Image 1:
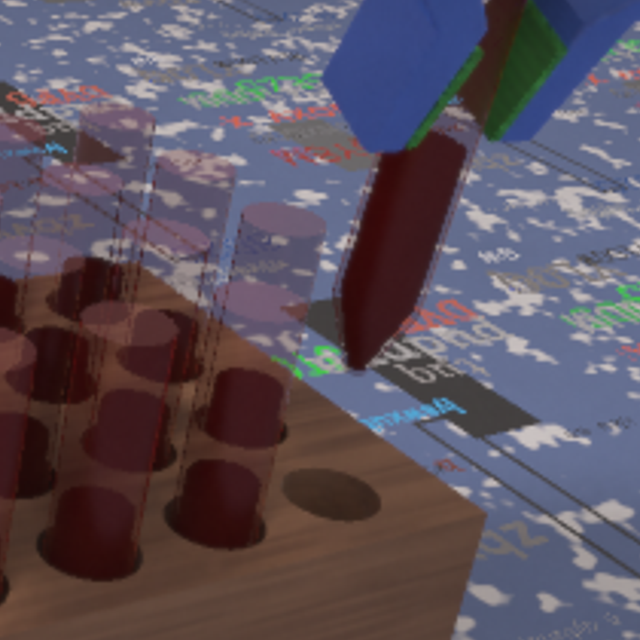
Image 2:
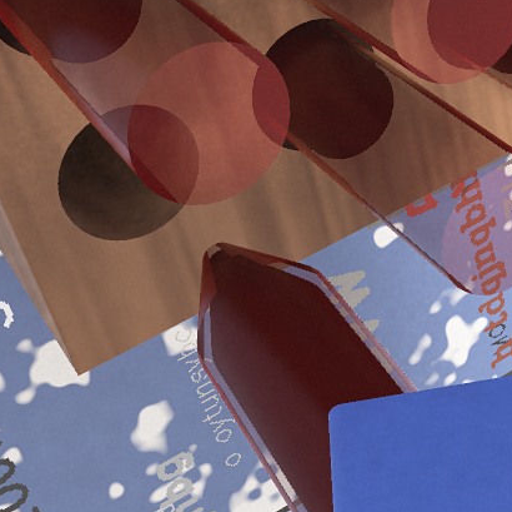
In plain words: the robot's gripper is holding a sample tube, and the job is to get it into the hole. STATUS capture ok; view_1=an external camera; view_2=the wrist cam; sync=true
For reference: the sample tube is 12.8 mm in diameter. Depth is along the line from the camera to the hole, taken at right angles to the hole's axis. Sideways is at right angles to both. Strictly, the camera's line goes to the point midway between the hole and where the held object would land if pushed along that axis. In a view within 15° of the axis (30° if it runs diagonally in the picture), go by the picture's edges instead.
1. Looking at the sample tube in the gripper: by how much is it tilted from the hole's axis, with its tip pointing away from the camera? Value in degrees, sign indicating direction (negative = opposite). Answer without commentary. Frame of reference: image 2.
-1
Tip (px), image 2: (219, 257)
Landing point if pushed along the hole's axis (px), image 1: (324, 491)
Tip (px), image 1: (353, 370)
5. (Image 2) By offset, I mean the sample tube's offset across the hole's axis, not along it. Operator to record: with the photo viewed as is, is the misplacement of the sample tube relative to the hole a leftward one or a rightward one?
Rightward
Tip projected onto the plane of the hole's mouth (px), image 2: (137, 166)
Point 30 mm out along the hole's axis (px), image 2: (254, 316)
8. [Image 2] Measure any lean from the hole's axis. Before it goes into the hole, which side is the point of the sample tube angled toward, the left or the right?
It's angled toward the right.
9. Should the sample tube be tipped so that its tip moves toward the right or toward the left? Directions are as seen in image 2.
Its tip should move toward the left.
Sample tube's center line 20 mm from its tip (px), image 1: (393, 249)
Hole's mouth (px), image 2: (130, 173)
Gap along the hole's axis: 21 mm
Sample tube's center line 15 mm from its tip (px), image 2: (285, 350)
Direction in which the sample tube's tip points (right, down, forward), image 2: [-0.45, -0.46, 0.76]
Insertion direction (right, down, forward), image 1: [-0.10, 0.88, 0.47]
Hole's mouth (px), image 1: (330, 494)
